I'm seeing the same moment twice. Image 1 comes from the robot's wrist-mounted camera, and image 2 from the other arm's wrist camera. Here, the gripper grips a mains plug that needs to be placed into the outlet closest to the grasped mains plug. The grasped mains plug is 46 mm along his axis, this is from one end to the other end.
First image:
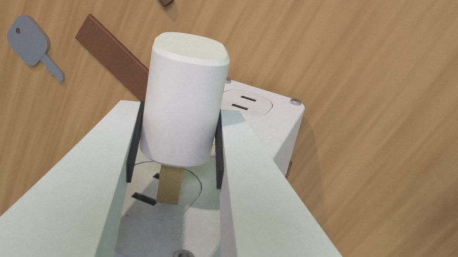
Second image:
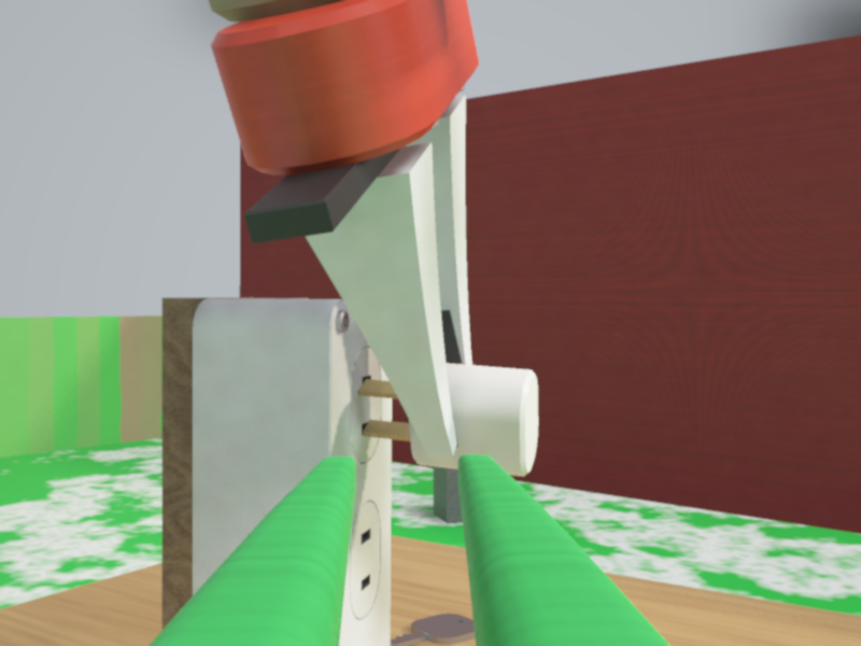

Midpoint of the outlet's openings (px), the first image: (155, 188)
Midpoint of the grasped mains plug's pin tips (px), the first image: (167, 190)
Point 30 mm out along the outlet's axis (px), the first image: (166, 99)
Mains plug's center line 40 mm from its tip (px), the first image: (188, 65)
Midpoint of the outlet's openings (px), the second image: (366, 404)
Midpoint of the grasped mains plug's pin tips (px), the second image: (363, 407)
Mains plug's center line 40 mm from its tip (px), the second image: (509, 421)
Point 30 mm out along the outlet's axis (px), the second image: (473, 408)
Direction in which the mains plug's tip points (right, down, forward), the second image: [-0.96, -0.07, 0.27]
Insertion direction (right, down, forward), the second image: [-0.96, -0.01, 0.27]
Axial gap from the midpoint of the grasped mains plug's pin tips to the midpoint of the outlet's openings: 0.5 mm
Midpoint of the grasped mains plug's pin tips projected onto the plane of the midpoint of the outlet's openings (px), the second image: (361, 407)
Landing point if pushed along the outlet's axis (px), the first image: (167, 192)
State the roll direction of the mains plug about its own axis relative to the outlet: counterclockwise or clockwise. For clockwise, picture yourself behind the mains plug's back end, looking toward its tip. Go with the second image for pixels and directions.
Counterclockwise
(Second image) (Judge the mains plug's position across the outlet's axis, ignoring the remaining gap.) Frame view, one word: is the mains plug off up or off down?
down
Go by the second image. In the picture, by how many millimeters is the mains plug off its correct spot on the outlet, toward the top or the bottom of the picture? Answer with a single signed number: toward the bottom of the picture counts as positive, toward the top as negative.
+0.9 mm
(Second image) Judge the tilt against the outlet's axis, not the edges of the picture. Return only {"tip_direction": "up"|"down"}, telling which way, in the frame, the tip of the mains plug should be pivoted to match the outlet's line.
{"tip_direction": "down"}
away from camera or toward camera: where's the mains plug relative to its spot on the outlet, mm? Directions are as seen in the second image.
toward camera, 4.0 mm
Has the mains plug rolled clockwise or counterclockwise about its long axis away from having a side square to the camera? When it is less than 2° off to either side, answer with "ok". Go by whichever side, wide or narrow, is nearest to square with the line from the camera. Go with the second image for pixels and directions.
Counterclockwise
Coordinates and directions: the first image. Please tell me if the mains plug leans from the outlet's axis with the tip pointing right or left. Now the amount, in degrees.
Left, 1°
